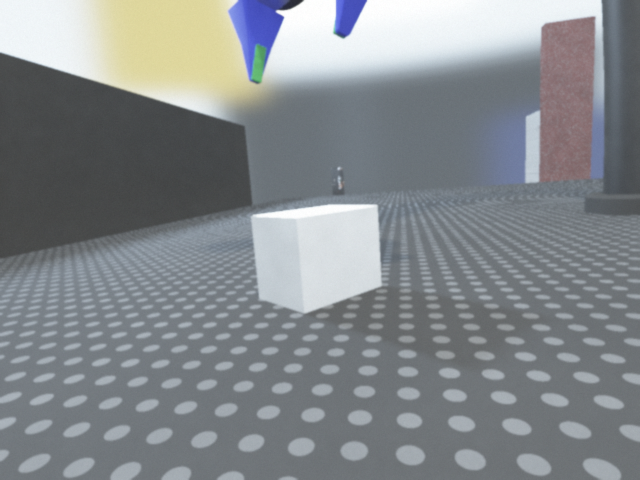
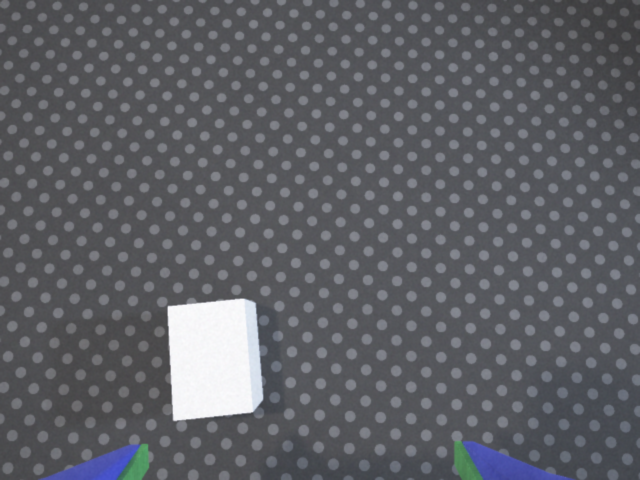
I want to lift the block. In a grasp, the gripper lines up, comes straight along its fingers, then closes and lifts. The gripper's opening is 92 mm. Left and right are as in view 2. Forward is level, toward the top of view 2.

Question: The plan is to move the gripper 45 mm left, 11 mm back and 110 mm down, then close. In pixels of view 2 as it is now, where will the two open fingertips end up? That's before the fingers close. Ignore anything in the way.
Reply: (131, 424) and (310, 422)

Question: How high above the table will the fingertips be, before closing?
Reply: 21 mm

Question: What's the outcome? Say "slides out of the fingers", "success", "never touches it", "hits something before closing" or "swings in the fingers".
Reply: never touches it

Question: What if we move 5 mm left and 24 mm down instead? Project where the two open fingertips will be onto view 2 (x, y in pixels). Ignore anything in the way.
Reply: (158, 438) and (422, 435)

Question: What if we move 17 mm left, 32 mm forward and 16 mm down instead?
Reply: (121, 346) and (389, 343)

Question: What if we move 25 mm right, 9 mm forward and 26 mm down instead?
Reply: (244, 410) and (503, 407)

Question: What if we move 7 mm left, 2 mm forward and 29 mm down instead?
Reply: (156, 428) and (413, 425)

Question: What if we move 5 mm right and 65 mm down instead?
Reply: (212, 417) and (426, 415)
